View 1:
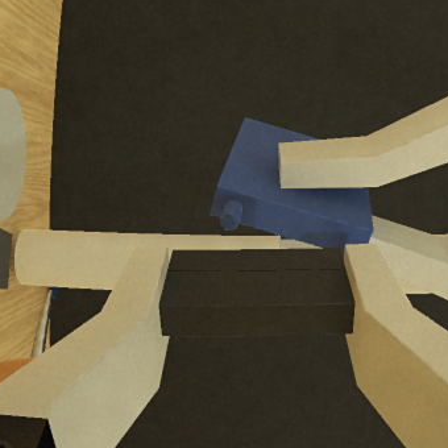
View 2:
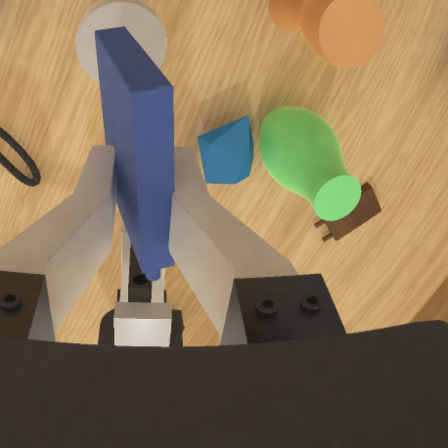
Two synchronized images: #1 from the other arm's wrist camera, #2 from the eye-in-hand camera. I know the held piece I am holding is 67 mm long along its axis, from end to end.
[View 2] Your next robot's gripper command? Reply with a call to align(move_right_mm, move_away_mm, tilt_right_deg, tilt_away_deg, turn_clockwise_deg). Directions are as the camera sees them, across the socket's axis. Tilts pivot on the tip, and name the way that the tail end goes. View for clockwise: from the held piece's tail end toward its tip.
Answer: align(0.4, 8.2, 3, 7, 16)

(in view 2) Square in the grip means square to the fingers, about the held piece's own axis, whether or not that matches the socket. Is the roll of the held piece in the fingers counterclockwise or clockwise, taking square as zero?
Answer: counterclockwise

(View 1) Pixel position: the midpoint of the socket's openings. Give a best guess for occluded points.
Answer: (256, 262)

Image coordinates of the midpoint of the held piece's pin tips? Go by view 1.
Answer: (288, 241)

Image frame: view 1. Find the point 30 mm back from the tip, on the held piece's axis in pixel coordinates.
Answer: (295, 190)

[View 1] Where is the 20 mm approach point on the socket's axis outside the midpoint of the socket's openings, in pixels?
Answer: (255, 227)

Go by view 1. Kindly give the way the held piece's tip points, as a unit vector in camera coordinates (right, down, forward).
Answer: [-0.11, 0.41, -0.90]

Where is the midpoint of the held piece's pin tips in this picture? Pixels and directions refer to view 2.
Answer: (139, 242)

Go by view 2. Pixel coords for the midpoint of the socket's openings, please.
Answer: (140, 250)

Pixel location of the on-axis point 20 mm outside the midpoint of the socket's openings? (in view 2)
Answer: (142, 204)

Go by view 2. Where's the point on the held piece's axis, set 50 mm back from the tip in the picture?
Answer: (131, 111)

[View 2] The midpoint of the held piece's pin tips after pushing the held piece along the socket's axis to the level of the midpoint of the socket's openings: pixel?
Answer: (139, 265)

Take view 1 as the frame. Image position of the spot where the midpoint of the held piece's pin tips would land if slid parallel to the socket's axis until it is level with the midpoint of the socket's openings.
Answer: (291, 260)

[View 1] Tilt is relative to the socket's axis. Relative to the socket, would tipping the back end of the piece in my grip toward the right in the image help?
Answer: No

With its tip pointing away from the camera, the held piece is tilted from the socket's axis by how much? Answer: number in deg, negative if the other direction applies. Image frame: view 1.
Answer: 3

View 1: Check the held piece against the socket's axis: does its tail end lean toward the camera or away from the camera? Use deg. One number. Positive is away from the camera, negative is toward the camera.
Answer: -3
